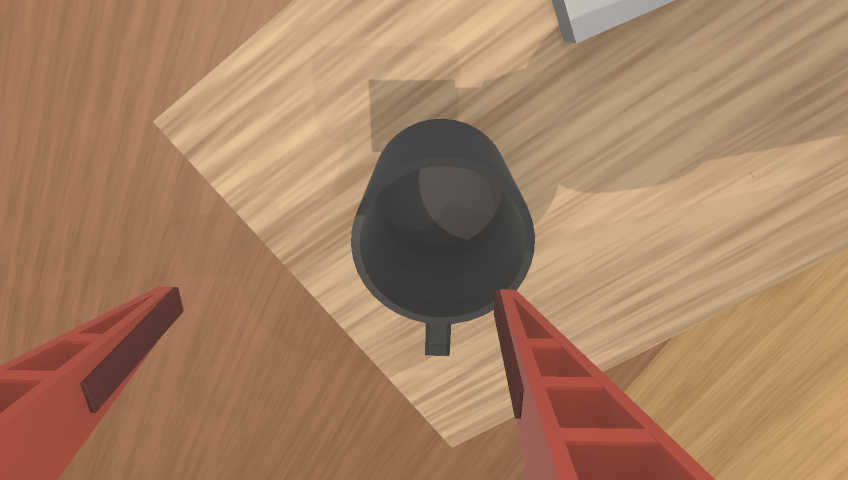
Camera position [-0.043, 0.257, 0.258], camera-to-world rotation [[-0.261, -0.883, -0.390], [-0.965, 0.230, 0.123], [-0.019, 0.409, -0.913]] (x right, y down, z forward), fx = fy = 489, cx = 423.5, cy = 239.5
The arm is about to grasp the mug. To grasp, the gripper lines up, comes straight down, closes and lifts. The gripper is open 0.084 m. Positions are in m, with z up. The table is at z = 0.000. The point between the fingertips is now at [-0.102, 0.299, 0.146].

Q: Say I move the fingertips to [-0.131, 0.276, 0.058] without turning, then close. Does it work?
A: Yes.
